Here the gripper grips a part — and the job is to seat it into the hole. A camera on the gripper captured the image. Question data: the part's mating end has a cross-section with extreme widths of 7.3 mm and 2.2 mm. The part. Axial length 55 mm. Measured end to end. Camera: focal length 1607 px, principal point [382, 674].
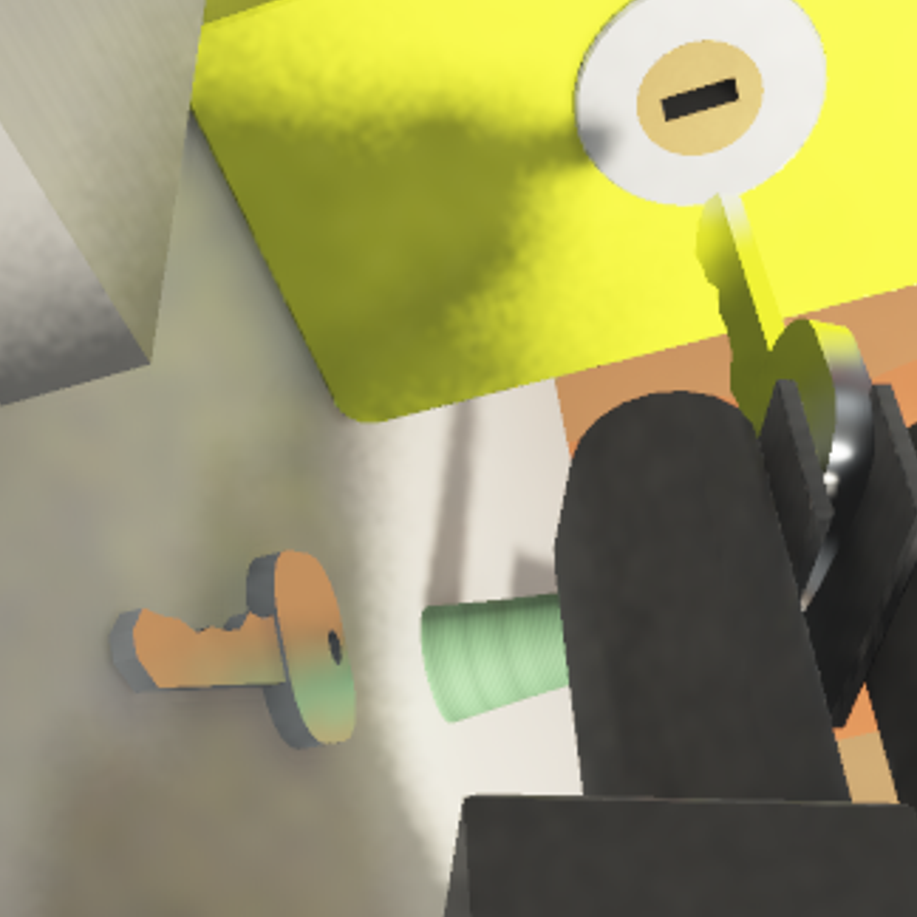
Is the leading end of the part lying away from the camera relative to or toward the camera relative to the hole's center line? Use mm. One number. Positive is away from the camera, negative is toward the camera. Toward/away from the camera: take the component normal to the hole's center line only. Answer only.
1.1
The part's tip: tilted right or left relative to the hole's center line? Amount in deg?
left, 3°
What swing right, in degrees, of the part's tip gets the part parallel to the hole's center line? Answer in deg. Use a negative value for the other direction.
3
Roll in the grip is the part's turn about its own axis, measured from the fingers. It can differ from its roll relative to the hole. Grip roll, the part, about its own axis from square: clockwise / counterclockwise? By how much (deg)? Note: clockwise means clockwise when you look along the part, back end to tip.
clockwise, 9°
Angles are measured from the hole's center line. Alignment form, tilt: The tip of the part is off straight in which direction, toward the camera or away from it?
The tip is off straight by 7° away from the camera.
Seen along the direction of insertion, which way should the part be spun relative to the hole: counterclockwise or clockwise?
It should be spun clockwise.
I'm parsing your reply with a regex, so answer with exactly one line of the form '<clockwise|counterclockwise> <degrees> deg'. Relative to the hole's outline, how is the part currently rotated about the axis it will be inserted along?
counterclockwise 58 deg
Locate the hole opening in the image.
[699, 99]
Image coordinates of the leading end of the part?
[712, 214]
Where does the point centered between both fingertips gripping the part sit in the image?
[793, 494]
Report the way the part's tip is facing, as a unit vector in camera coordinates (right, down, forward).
[0.02, -0.67, 0.75]
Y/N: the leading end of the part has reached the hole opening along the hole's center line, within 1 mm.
no
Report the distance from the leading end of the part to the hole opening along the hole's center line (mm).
19.3 mm
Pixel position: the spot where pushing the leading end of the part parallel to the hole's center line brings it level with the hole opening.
[693, 110]
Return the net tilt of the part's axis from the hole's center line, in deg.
8°
